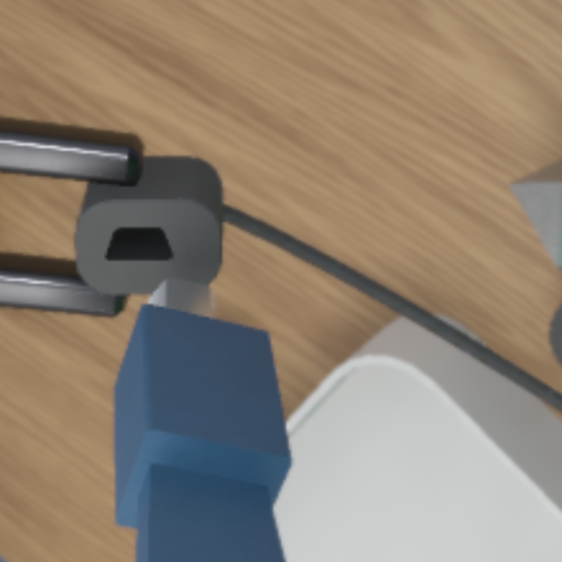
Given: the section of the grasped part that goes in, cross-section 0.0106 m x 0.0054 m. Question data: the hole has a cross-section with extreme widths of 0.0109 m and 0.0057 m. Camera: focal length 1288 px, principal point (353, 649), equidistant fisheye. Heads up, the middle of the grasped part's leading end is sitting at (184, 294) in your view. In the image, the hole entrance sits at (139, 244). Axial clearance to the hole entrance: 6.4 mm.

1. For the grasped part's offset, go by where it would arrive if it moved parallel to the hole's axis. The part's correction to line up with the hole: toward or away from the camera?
Toward

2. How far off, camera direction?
5 mm too far from the camera.

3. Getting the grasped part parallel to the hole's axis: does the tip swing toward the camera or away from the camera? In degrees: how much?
Away, 5°

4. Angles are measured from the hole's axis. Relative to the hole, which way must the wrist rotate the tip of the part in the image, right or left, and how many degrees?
Right, 5 degrees

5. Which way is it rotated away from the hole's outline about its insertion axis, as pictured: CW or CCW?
CW

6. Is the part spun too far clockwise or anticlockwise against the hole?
clockwise
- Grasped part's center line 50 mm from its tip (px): (203, 500)
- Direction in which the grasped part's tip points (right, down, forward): [-0.15, -0.73, 0.67]
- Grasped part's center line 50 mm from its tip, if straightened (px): (174, 468)
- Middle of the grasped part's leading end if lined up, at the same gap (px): (136, 260)
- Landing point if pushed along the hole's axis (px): (185, 278)
